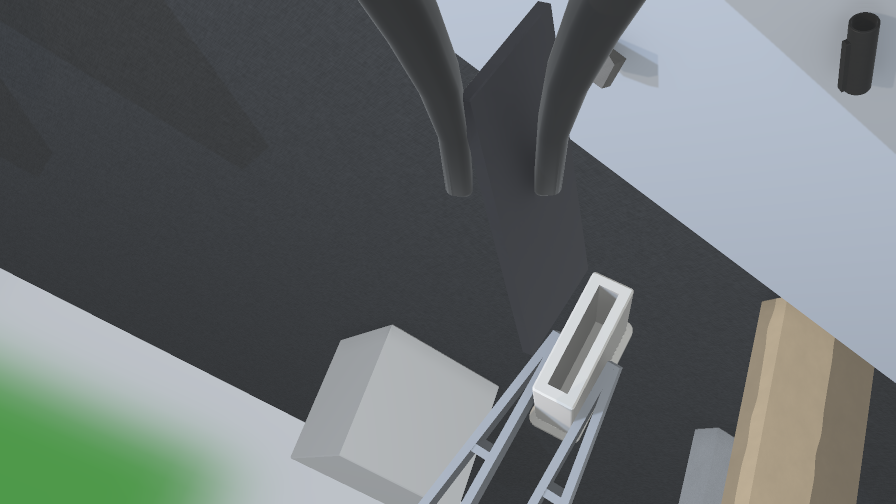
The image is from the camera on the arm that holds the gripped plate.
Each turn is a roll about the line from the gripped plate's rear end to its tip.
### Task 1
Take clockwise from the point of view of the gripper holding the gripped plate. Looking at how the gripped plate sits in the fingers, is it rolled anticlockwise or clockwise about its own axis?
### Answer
Clockwise
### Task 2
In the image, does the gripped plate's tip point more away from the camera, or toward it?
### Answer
Away
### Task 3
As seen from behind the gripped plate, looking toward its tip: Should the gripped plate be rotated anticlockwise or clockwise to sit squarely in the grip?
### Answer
Anticlockwise
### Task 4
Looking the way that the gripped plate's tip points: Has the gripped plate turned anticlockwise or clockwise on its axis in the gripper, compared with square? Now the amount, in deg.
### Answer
Clockwise, 31°
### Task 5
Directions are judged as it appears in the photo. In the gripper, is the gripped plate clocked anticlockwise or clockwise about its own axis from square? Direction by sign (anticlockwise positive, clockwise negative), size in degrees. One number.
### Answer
-31
